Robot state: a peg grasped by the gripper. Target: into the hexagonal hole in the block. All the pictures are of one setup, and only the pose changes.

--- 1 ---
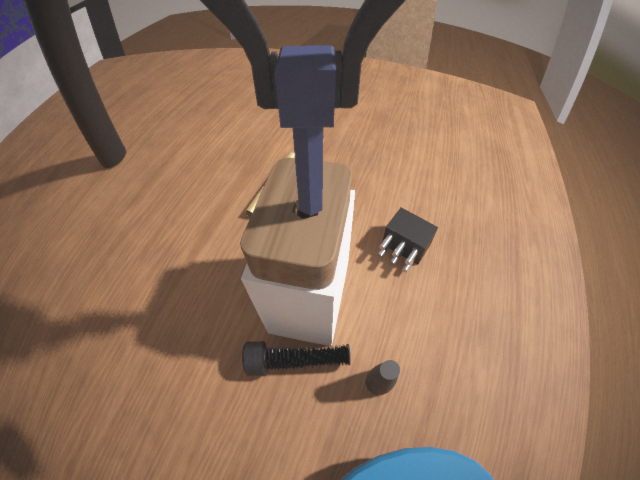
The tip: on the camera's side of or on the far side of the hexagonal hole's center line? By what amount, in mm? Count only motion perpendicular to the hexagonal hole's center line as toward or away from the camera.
1 mm to the camera's side
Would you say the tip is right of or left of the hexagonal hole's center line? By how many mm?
2 mm right

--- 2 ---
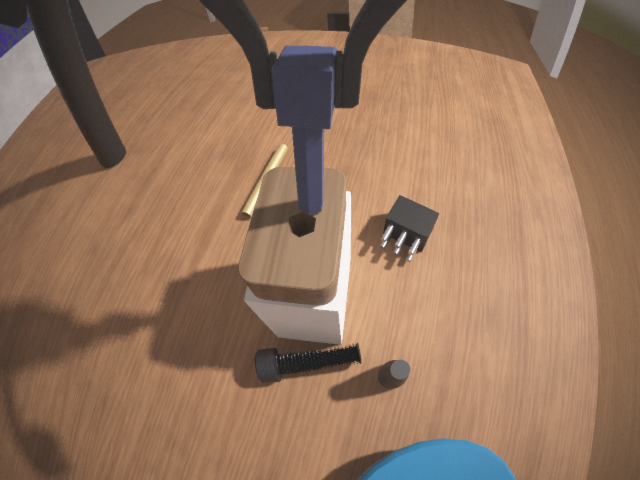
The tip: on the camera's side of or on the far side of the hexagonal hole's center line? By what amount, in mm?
9 mm to the far side
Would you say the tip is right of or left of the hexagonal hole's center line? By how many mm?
6 mm right

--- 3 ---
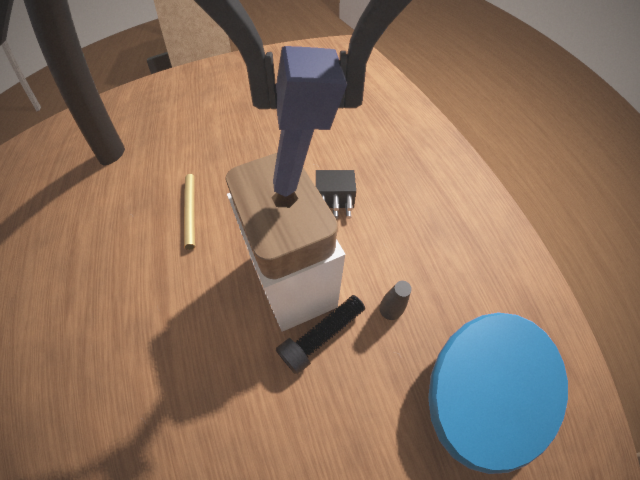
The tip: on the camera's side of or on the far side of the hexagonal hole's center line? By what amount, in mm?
2 mm to the camera's side
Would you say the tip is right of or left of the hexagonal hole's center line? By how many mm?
1 mm right

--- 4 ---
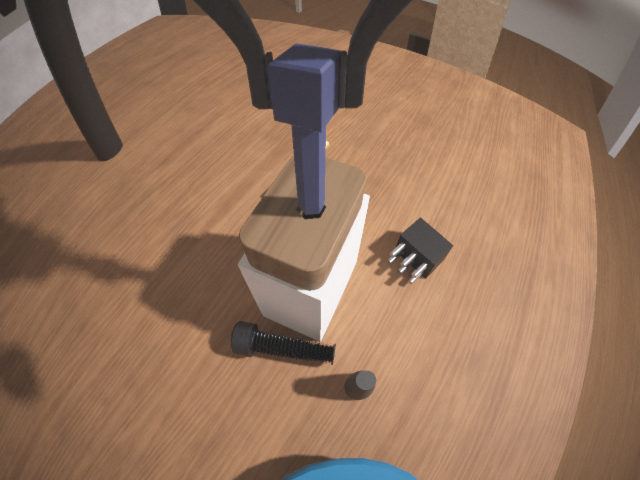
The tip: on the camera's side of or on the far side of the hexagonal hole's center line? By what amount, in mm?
0 mm
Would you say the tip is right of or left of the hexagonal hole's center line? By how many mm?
0 mm

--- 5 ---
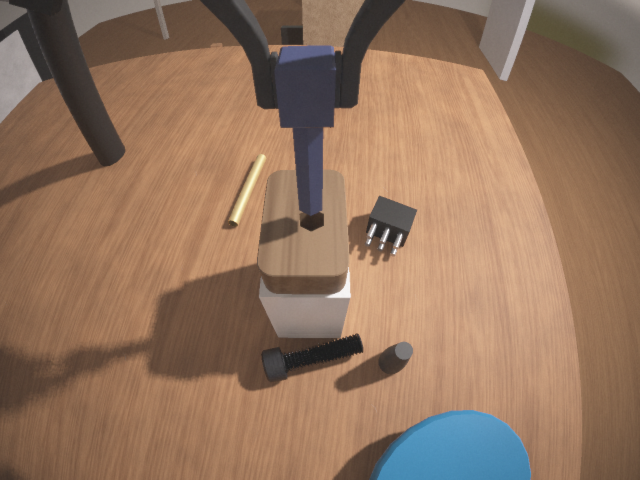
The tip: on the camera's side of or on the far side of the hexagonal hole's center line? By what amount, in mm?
0 mm
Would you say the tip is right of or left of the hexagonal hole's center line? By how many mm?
0 mm

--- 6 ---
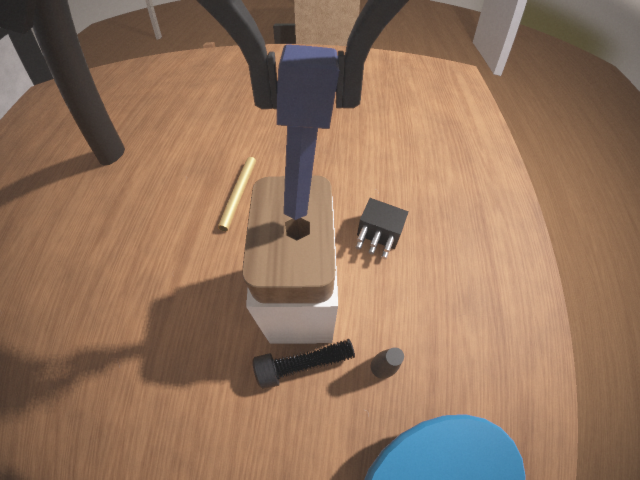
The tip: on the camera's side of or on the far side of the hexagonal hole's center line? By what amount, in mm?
3 mm to the far side
